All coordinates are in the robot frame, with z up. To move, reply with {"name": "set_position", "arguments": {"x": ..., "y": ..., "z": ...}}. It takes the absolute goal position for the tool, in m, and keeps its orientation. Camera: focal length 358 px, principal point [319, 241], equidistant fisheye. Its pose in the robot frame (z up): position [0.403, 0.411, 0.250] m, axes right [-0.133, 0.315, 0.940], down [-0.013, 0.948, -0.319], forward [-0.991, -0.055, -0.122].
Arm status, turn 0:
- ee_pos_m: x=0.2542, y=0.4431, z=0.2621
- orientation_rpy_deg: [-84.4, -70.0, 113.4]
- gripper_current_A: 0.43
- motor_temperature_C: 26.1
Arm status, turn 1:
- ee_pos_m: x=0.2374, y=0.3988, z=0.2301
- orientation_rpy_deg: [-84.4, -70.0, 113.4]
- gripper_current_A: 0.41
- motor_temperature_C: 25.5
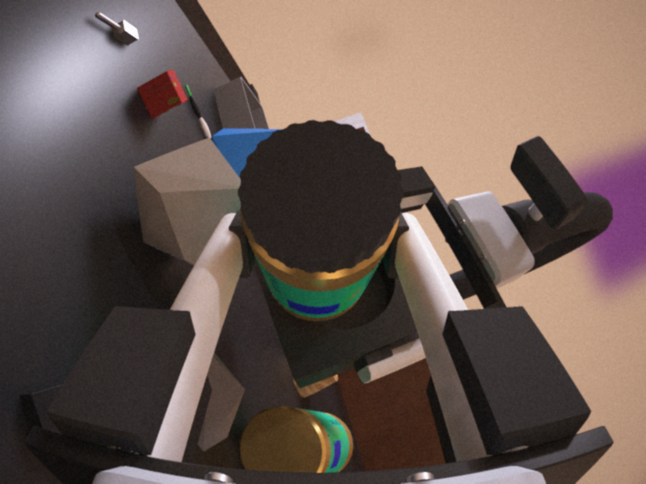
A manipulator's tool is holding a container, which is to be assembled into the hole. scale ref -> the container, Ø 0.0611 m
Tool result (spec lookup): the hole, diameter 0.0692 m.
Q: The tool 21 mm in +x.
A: {"name": "set_position", "arguments": {"x": 0.2584, "y": 0.3988, "z": 0.2301}}
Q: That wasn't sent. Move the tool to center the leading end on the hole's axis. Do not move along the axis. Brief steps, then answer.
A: Now at x=0.2374, y=0.3988, z=0.2301
Move by x=-0.0023, y=0.0048, z=0.0152
x: 0.2374 - 0.0023 = 0.2351
y: 0.3988 + 0.0048 = 0.4036
z: 0.2301 + 0.0152 = 0.2453
So: {"name": "set_position", "arguments": {"x": 0.2351, "y": 0.4036, "z": 0.2453}}
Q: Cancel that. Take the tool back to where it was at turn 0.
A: {"name": "set_position", "arguments": {"x": 0.2542, "y": 0.4431, "z": 0.2621}}
